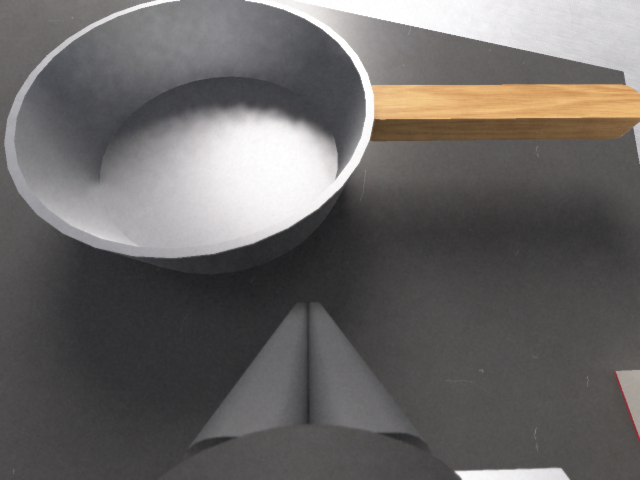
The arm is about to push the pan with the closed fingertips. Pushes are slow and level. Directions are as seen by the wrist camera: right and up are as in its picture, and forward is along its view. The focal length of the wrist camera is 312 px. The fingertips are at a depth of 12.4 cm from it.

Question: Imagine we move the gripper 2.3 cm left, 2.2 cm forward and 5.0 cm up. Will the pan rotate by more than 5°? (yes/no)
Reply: no

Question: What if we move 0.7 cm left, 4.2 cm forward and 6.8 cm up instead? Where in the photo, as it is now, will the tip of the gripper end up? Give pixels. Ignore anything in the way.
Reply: (297, 172)

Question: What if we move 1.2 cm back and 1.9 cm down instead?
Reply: (307, 380)

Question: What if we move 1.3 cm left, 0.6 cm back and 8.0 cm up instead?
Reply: (273, 113)

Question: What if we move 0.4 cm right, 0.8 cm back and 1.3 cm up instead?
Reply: (317, 289)

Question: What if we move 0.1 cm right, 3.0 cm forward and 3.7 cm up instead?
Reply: (312, 230)
